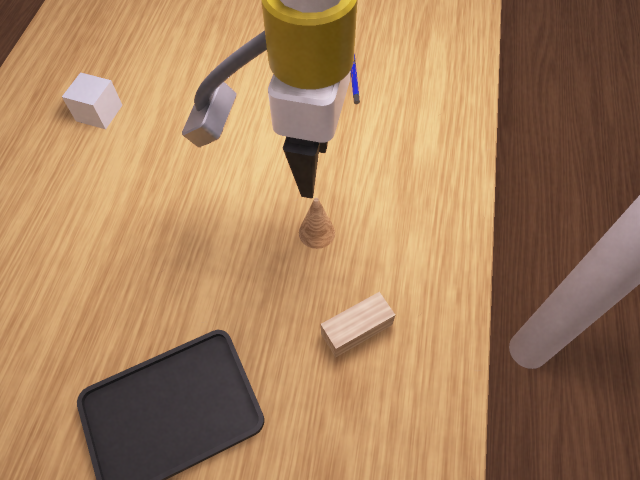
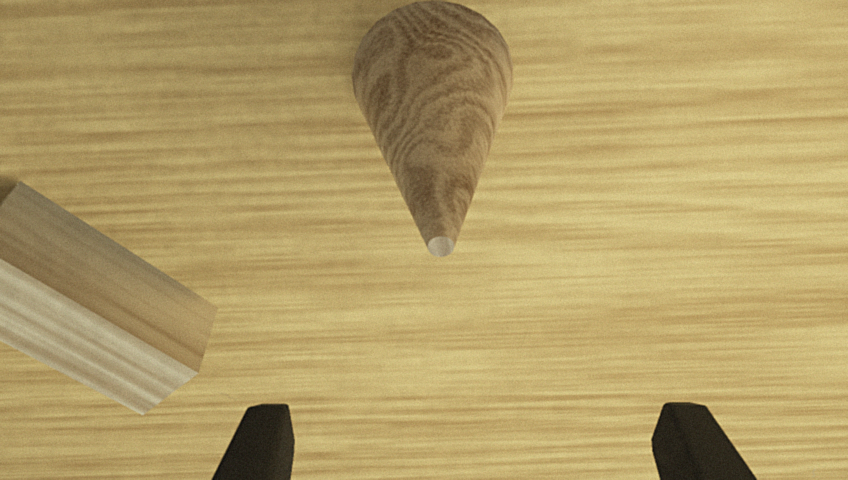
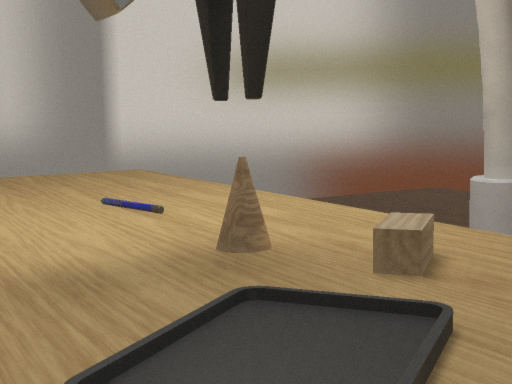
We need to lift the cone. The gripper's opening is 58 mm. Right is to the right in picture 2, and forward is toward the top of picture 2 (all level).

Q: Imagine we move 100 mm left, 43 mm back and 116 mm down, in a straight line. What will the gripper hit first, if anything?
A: The wooden block

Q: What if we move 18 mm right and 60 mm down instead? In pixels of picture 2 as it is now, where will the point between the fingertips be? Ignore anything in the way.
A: [537, 201]

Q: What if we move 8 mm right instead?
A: [528, 422]
